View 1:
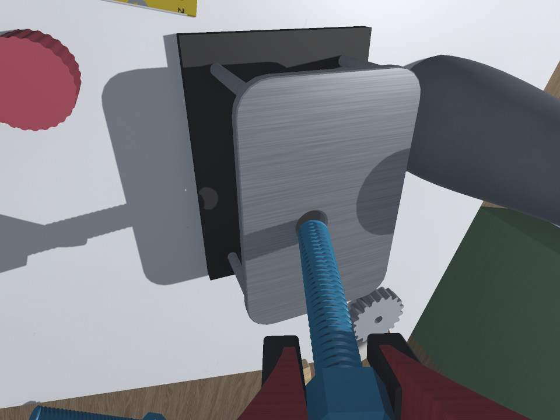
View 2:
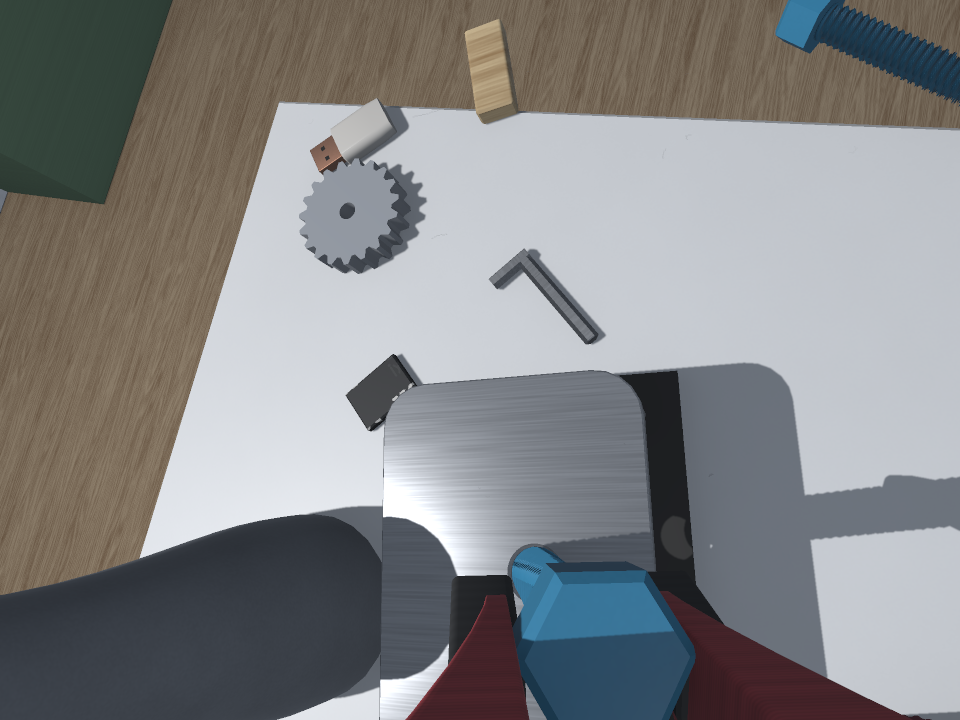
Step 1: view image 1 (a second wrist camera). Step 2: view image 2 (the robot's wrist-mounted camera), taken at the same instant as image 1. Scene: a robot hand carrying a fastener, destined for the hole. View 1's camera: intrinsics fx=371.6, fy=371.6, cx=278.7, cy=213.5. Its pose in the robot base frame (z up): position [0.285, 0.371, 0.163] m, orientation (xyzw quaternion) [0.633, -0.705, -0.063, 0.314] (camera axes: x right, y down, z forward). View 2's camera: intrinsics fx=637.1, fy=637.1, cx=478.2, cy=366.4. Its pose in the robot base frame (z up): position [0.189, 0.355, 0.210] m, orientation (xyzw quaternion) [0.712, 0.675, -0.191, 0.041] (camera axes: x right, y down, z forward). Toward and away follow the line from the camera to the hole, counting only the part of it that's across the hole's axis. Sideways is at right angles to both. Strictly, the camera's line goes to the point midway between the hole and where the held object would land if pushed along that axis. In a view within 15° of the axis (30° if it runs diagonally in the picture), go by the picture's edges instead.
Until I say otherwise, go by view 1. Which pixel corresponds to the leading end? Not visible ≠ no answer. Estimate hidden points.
(312, 232)
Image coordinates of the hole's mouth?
(311, 225)
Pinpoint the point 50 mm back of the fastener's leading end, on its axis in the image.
(332, 333)
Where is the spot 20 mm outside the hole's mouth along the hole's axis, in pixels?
(336, 254)
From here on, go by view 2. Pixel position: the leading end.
(536, 571)
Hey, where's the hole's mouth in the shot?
(535, 573)
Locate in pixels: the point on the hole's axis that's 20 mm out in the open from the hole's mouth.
(512, 583)
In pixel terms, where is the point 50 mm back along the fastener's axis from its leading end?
(568, 611)
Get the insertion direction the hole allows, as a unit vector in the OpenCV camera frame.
[0.33, 0.20, 0.92]
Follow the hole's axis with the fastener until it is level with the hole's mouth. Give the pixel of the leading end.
(539, 570)
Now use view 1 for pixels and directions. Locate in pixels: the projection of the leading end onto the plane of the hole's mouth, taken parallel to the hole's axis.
(309, 227)
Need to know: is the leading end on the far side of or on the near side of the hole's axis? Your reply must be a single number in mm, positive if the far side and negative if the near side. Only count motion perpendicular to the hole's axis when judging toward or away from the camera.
0.0
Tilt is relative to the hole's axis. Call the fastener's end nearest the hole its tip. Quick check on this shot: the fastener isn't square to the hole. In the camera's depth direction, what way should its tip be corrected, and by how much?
Toward the camera, 12.8°
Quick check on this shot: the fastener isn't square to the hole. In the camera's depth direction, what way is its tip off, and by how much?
Away from the camera, 12.8°
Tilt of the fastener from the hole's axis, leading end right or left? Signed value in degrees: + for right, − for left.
15.4
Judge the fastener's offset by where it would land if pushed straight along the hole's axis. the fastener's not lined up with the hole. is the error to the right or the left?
to the left
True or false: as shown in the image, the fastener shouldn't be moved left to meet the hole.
True
